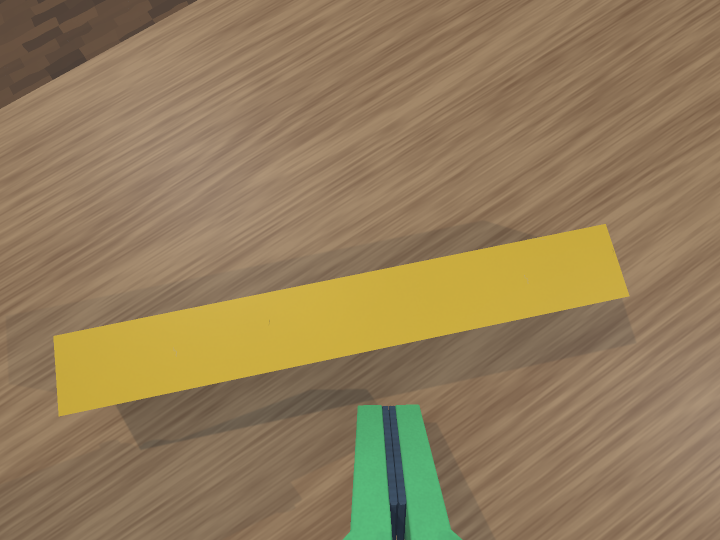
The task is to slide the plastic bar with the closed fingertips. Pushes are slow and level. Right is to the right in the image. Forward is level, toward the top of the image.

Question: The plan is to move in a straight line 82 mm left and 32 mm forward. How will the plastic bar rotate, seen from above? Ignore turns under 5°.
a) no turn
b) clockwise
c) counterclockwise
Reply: b

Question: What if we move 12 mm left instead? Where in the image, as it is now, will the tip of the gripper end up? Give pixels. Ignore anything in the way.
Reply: [355, 422]

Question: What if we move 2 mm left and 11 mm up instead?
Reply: [384, 428]
